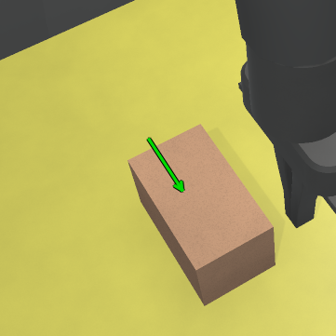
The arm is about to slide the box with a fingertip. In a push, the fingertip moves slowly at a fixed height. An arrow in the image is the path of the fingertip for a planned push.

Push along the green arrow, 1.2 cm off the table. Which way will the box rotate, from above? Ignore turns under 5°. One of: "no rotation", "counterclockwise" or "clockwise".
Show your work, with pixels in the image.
The push goes from (148, 139) to (182, 190).
In the image, it goes mostly down.
The center of mass is at (202, 213). Projected to the push's height, it's at (204, 225).
The push's line passes through the center of mass.
Pushing down, through the center of mass, slides it with almost no turn.
Answer: no rotation
